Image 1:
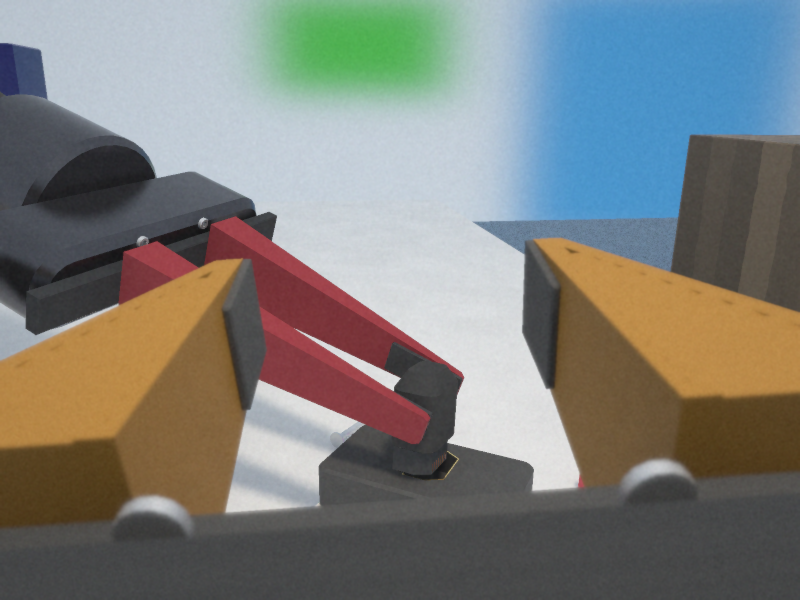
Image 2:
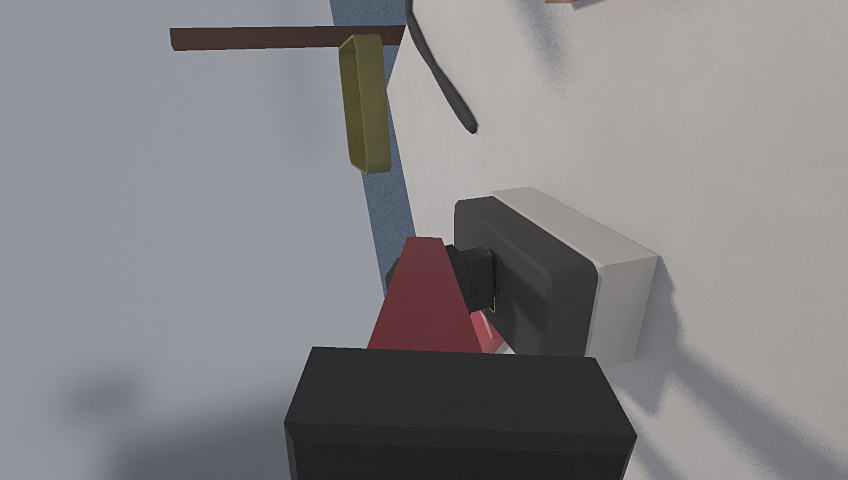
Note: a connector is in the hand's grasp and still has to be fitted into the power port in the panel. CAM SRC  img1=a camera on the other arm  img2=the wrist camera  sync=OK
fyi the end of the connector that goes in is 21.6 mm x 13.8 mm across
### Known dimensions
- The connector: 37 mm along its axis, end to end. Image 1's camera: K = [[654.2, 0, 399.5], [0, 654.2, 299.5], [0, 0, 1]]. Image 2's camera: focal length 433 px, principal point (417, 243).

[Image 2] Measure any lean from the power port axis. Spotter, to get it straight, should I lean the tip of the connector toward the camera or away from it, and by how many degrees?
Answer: Away from the camera, 3°
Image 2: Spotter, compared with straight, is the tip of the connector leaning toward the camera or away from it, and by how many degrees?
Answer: Toward the camera, 3°
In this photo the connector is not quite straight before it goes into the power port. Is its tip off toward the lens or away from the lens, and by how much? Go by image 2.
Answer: Toward the lens, 3°
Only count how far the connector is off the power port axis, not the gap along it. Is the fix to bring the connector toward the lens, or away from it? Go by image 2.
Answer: Away from the lens, 4.6 mm.
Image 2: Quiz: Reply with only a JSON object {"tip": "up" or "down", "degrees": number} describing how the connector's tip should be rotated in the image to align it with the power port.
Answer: {"tip": "down", "degrees": 5}
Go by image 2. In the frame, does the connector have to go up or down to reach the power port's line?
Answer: It has to go down in the frame.
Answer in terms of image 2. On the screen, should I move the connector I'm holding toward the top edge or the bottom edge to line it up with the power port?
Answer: bottom
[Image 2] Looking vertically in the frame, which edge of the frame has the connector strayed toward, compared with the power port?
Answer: The top edge
